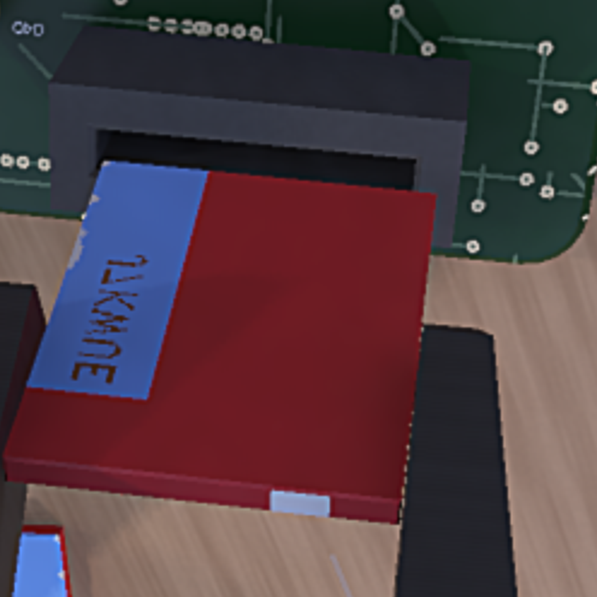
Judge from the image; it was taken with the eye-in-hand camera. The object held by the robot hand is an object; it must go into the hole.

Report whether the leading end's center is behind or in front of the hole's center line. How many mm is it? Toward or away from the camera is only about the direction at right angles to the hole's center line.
4 mm in front

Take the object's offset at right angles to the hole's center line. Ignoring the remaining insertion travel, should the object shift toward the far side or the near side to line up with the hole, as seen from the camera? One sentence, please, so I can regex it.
It should shift toward the far side.

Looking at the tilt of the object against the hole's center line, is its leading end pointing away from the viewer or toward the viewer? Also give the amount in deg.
11.0 degrees toward

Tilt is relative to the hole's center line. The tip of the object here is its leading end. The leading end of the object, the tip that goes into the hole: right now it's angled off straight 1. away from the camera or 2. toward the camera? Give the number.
2

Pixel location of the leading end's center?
[269, 187]

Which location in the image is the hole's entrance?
[252, 166]

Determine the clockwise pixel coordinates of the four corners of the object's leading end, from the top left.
[104, 159], [437, 192], [434, 216], [105, 183]

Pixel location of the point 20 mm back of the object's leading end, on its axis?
[229, 364]

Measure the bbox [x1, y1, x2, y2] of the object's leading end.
[104, 159, 437, 216]

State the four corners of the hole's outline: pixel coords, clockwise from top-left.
[93, 130], [416, 161], [411, 202], [93, 172]

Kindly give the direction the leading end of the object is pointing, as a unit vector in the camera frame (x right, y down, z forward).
[0.13, -0.71, 0.69]

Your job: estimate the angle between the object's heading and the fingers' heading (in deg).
23.8

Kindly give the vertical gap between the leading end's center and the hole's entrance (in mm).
12

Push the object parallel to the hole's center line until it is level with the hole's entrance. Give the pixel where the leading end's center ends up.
[286, 127]

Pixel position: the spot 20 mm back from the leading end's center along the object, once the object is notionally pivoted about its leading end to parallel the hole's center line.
[233, 313]
